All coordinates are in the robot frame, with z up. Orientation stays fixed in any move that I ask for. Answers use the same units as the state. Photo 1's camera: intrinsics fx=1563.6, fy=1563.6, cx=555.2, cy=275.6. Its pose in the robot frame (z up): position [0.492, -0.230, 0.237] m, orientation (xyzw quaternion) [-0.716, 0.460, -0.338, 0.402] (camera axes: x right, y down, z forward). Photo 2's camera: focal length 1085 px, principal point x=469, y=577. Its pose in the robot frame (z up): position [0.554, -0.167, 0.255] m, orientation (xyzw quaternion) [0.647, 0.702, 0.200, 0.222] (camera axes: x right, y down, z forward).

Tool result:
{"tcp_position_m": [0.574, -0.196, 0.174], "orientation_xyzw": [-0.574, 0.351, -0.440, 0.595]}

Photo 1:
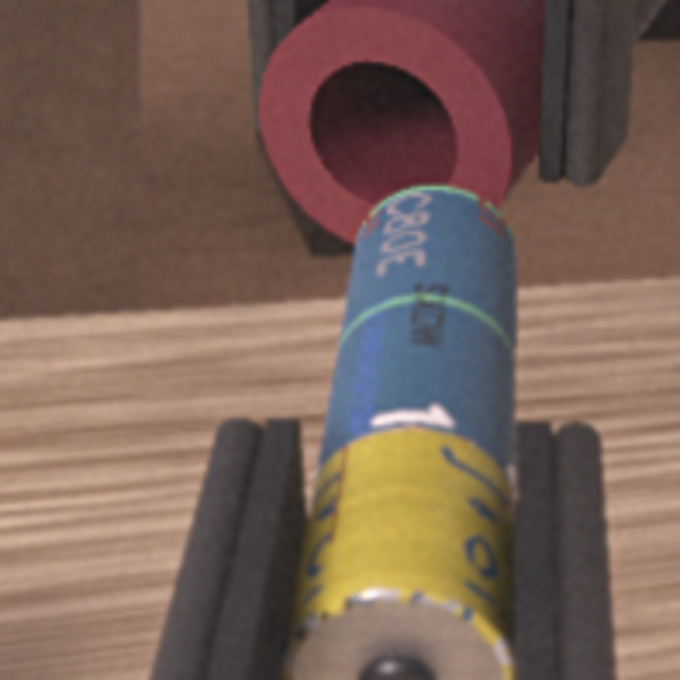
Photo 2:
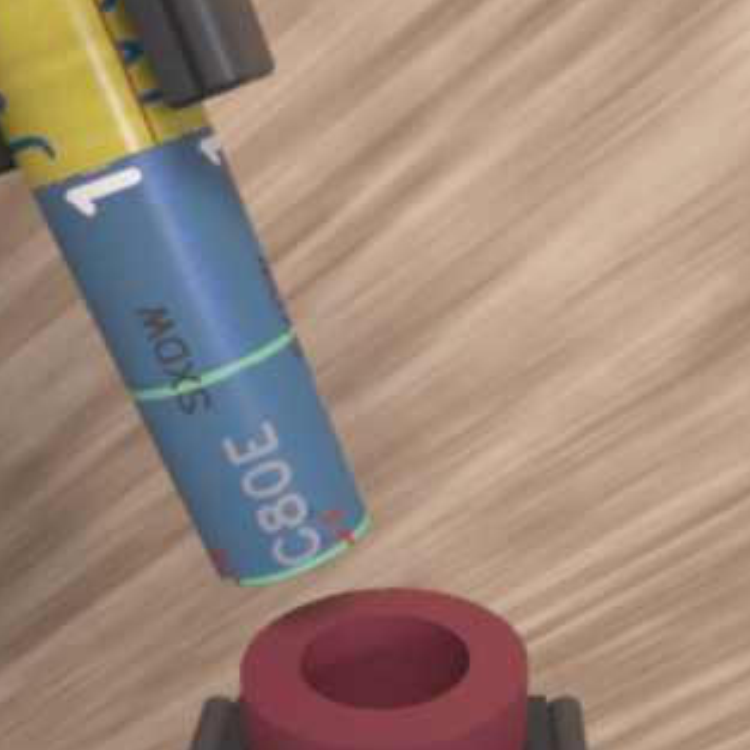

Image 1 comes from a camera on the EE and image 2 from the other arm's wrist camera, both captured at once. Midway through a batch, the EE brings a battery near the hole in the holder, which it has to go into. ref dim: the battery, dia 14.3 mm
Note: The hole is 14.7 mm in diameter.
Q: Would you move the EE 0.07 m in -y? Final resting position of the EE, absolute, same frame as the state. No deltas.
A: [0.574, -0.266, 0.174]
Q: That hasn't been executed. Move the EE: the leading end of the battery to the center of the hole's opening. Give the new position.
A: [0.580, -0.187, 0.181]
